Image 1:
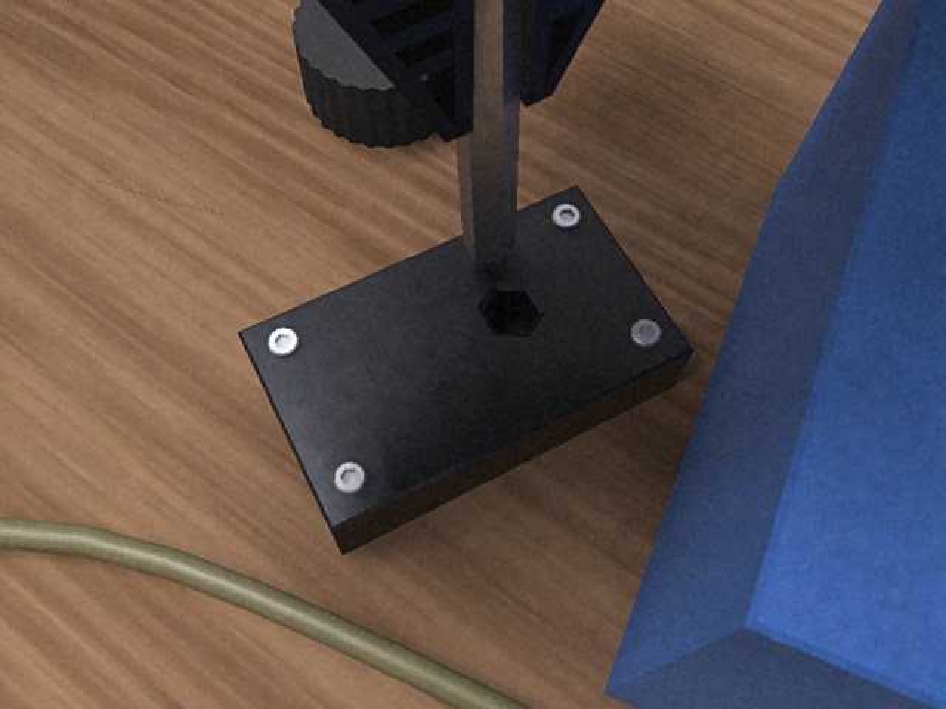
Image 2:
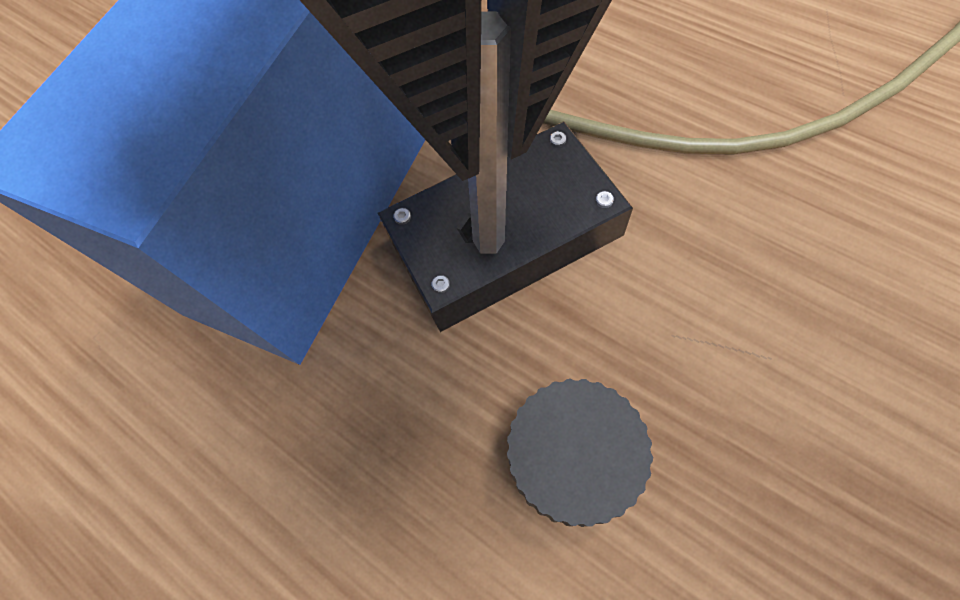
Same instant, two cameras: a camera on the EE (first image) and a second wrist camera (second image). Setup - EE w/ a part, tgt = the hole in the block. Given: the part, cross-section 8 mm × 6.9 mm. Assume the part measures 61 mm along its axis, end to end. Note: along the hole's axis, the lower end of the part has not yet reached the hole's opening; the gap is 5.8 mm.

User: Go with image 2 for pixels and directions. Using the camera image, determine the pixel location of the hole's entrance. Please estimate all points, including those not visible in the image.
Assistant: [476, 227]
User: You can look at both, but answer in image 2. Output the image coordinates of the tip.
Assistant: [488, 242]
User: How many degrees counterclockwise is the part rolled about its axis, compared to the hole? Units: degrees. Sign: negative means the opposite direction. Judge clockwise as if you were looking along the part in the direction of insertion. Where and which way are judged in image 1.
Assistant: 0
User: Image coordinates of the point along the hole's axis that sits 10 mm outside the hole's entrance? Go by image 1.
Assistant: [516, 276]
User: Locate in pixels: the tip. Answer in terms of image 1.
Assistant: [489, 244]
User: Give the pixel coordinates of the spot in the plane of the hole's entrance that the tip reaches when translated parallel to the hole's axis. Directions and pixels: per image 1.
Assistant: [488, 264]
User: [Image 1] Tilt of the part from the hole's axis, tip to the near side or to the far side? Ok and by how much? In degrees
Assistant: 2° to the far side
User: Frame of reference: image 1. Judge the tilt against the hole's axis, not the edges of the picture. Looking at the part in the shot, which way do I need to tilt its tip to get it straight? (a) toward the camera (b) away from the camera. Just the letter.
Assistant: a
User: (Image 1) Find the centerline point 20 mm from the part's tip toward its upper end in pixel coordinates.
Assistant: [487, 165]
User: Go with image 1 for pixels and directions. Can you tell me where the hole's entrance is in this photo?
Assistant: [511, 309]
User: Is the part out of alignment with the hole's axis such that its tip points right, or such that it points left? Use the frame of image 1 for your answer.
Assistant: Right
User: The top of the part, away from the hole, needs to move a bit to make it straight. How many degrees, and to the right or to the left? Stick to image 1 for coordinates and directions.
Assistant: 3° to the right
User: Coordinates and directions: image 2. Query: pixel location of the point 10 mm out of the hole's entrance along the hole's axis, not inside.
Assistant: [472, 206]
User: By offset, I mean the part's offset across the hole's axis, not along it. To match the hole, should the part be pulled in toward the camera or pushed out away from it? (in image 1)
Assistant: Pulled in
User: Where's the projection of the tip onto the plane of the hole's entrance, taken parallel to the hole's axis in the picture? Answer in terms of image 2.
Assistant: [490, 253]
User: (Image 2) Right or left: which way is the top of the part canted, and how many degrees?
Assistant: Right, 3 degrees
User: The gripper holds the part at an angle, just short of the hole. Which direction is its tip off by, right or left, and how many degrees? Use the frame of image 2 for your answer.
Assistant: Left, 3 degrees
